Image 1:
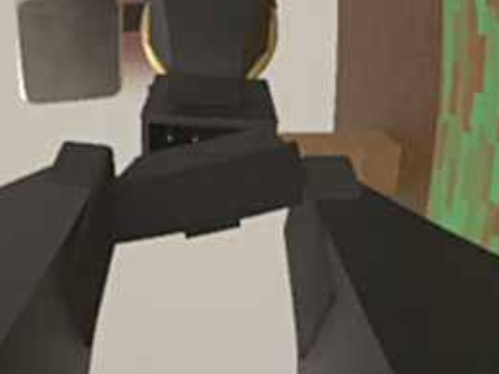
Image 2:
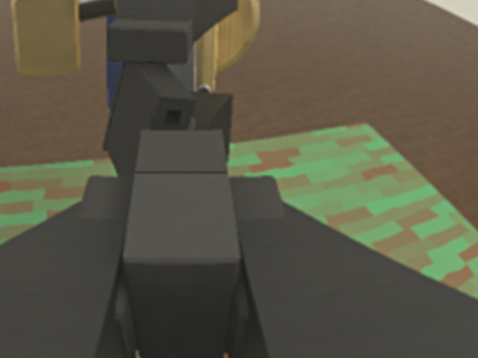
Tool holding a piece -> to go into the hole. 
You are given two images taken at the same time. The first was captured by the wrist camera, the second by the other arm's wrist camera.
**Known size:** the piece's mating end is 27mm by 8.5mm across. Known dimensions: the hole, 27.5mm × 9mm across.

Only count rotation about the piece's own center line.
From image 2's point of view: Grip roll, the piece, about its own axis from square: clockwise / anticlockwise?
Clockwise

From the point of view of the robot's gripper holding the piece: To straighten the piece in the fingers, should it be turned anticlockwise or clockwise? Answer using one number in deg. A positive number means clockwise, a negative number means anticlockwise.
+16.7
